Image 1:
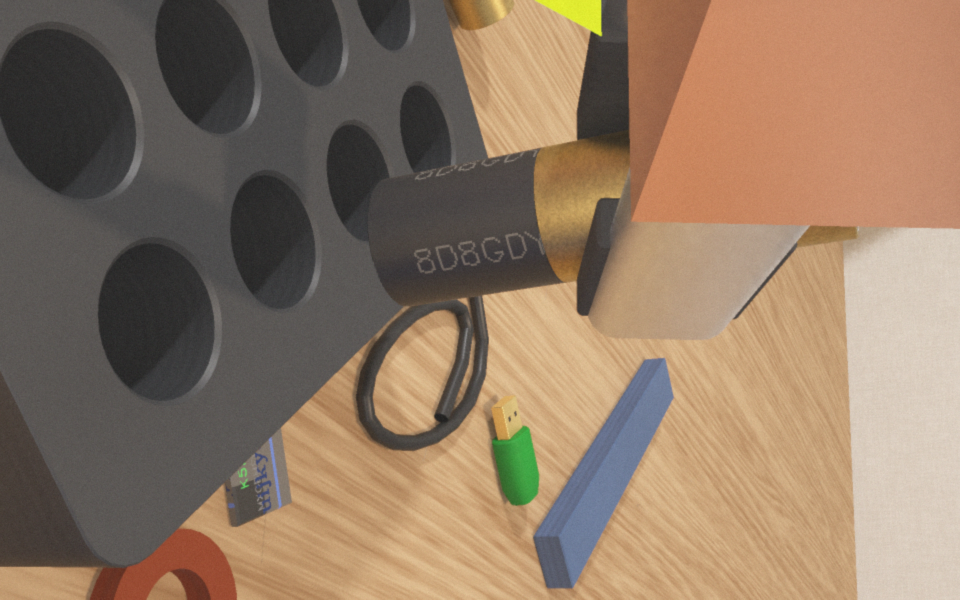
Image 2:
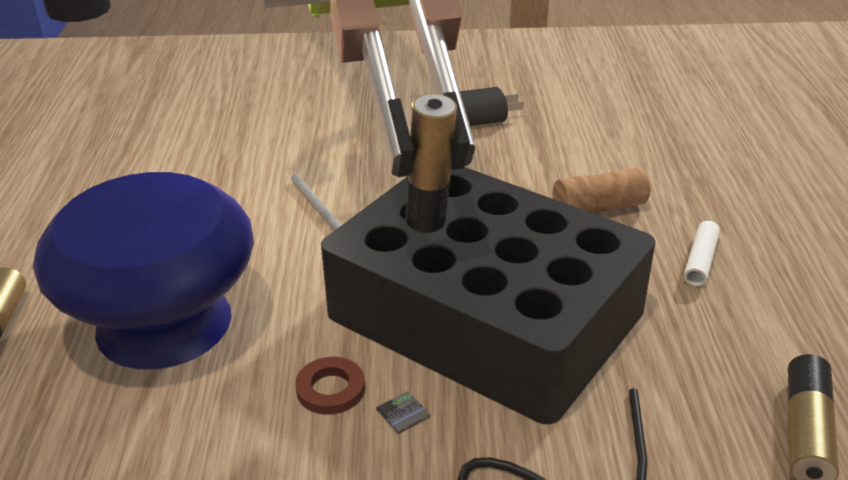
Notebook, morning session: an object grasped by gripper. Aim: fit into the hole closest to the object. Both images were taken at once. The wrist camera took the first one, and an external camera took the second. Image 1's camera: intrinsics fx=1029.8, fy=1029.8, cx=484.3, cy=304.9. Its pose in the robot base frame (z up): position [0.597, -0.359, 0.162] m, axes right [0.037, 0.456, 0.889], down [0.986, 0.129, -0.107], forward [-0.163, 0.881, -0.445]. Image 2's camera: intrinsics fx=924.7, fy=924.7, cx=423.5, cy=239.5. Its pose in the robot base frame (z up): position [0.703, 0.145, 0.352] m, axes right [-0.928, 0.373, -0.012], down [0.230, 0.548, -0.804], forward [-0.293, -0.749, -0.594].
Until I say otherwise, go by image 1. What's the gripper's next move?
Tilt the object's tail end 6° towards the camera, pivoting on its tip. Move the object 3 mm up in the image and 2 mm away from the camera. Then push it straight in.
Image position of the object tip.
(396, 243)
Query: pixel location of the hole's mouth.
(278, 241)
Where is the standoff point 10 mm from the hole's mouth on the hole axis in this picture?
(325, 233)
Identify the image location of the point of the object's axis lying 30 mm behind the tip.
(572, 212)
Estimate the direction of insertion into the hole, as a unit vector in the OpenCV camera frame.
[-0.89, 0.11, 0.45]
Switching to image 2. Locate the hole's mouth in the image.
(433, 258)
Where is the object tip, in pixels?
(425, 220)
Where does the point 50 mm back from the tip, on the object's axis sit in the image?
(431, 140)
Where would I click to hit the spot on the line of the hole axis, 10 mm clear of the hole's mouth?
(433, 243)
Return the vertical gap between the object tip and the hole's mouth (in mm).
25 mm
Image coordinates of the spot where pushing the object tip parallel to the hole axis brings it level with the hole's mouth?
(425, 258)
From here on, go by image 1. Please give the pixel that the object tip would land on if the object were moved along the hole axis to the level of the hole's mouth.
(273, 262)
